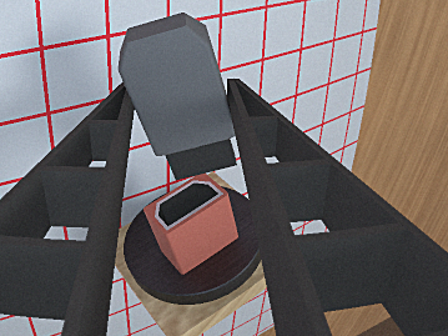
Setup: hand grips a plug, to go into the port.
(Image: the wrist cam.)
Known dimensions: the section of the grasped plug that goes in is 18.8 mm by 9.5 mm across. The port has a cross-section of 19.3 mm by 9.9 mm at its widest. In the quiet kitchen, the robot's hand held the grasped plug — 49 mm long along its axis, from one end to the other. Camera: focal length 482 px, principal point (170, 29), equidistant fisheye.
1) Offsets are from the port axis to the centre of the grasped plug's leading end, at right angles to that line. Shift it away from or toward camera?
Toward
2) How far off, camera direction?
2 mm too far from the camera.
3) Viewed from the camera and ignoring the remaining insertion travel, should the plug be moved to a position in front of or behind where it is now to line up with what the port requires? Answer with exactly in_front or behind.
in_front
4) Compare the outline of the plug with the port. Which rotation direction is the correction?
Counterclockwise
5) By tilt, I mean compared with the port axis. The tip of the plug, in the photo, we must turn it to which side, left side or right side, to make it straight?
left
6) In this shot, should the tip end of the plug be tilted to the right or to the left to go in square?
It should be tilted to the left.
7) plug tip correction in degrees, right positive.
-3
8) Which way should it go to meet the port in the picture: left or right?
Left
